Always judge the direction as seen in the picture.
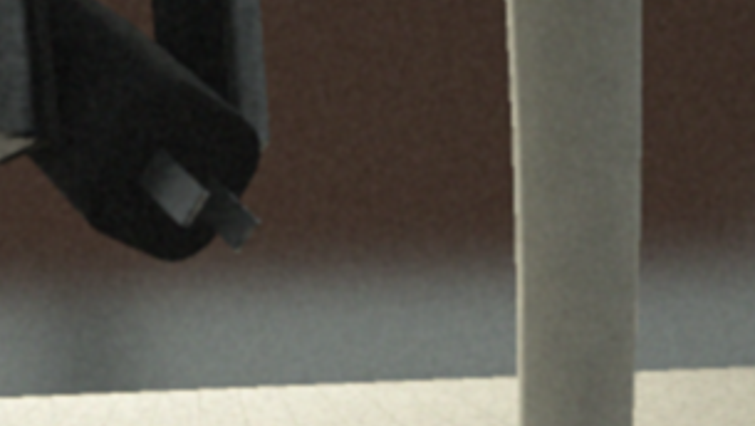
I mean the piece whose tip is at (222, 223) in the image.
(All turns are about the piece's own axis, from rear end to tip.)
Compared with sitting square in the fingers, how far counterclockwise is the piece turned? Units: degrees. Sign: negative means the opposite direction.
-23
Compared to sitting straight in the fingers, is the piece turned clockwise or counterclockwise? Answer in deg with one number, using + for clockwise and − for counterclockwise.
23
